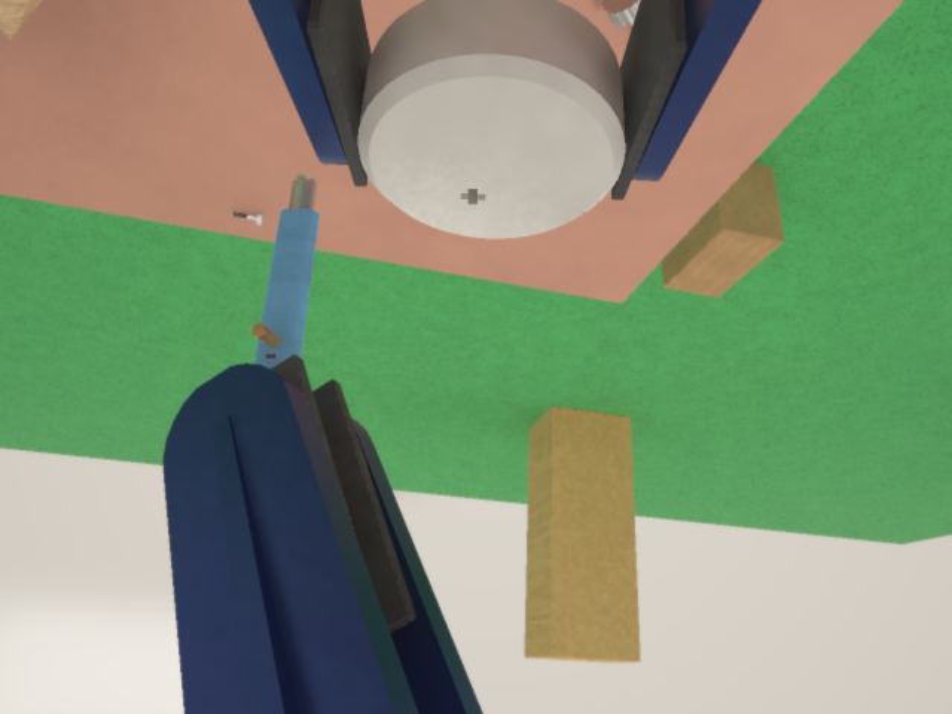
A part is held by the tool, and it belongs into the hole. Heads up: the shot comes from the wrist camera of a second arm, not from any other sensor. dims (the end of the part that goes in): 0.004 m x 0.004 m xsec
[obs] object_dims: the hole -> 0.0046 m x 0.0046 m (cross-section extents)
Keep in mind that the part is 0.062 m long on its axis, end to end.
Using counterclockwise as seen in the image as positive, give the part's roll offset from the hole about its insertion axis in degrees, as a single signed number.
11
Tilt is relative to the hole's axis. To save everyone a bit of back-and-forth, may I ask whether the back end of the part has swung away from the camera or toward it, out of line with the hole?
Away
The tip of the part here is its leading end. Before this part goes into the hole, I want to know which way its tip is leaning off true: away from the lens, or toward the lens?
Toward the lens
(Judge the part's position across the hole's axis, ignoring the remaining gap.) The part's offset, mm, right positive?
-29.5 mm
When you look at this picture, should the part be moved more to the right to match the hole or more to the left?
right
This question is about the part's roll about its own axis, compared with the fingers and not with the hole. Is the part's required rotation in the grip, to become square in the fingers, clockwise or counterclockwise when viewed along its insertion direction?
Counterclockwise
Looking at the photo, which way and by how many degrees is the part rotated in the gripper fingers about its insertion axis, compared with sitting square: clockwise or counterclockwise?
clockwise, 13°
